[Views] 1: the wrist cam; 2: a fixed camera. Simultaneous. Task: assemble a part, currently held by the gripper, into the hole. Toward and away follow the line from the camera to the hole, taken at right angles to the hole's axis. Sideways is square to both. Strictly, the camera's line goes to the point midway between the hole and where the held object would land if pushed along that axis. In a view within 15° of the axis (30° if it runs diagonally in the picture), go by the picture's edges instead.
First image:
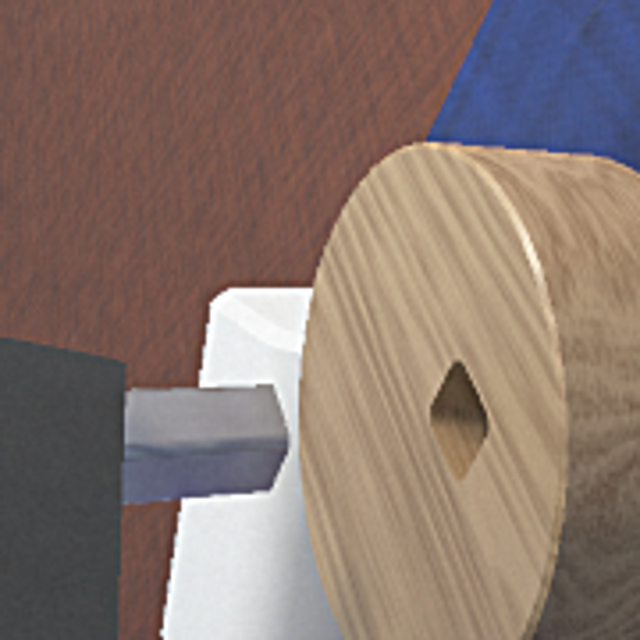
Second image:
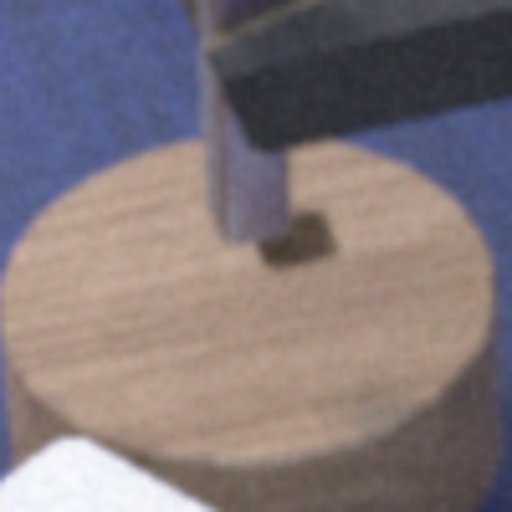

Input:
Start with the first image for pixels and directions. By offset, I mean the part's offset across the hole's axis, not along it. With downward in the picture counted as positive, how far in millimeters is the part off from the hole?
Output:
+0.9 mm
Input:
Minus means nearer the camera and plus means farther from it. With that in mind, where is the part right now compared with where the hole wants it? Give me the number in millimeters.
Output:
+13.8 mm
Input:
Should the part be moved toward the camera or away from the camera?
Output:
toward the camera
